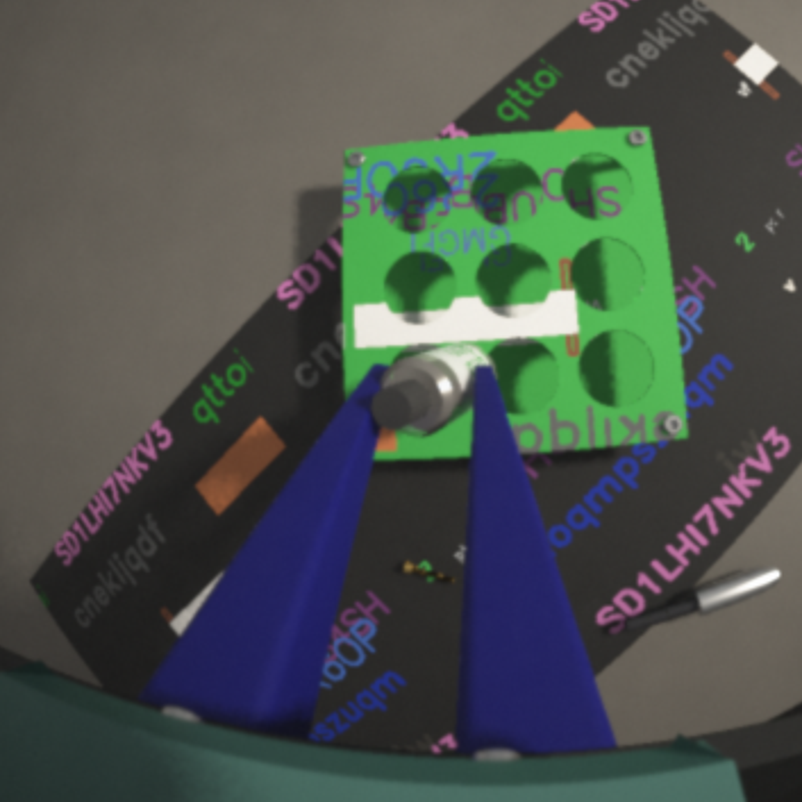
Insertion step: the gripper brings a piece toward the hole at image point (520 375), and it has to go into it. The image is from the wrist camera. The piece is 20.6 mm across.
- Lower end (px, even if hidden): [466, 373]
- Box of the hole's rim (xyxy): [480, 336, 559, 415]
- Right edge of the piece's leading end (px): [491, 374]
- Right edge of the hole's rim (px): [559, 375]
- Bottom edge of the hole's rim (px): [520, 415]
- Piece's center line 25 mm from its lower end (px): [439, 386]
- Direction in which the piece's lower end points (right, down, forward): [0.27, -0.02, 0.96]
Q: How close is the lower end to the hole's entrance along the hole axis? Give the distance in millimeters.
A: Can't tell exactly from nearly end-on: probably 9 to 30 mm. A look from the side would settle it.
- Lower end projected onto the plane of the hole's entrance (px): [470, 376]
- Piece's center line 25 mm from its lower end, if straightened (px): [458, 368]
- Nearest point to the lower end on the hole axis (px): [520, 373]
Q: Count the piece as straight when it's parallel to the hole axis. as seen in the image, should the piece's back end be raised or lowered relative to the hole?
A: it should be raised.
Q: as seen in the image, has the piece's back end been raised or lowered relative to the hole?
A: it's been lowered.
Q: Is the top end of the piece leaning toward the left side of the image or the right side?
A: Left side
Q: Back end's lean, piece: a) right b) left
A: b
